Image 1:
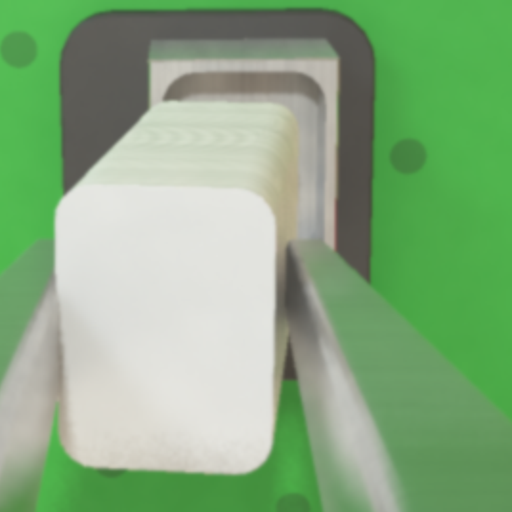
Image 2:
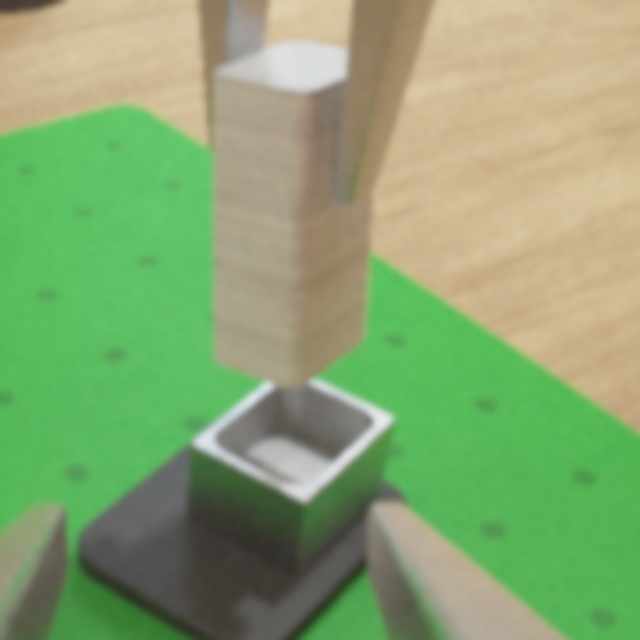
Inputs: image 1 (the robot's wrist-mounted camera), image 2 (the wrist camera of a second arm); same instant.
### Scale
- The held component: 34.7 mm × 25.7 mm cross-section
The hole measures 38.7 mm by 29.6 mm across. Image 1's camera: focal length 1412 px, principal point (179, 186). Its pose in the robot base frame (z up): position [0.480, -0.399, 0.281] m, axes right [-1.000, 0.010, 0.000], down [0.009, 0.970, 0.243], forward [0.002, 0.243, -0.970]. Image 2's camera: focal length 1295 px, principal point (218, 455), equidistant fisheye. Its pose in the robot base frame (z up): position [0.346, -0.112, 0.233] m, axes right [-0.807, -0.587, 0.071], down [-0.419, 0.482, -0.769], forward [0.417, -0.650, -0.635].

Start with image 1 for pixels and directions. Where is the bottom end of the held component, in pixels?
(220, 205)

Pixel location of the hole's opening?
(243, 176)

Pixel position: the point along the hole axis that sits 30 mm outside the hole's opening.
(252, 220)

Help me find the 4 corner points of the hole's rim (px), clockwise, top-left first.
(160, 72), (327, 70), (323, 276), (163, 278)

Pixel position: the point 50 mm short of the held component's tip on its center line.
(185, 284)

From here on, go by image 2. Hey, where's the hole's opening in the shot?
(296, 429)

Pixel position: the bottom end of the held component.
(290, 347)

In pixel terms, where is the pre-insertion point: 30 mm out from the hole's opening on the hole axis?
(309, 331)

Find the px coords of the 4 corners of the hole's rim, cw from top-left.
(203, 441), (289, 372), (384, 418), (303, 493)

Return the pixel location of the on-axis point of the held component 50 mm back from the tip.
(296, 154)

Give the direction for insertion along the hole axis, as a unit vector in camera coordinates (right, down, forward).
[-0.07, 0.77, 0.63]

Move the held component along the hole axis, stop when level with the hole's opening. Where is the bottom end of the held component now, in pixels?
(281, 420)

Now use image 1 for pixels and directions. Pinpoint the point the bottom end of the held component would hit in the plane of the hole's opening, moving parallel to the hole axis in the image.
(216, 173)

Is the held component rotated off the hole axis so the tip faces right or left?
Right

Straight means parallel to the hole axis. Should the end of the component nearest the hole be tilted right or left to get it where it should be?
left

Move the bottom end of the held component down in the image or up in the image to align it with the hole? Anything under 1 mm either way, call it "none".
none

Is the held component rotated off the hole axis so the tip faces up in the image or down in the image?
Down

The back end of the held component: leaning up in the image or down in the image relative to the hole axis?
Up

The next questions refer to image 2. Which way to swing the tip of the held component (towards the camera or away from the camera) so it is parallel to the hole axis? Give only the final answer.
Away

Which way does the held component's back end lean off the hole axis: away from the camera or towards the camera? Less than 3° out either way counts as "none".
Away
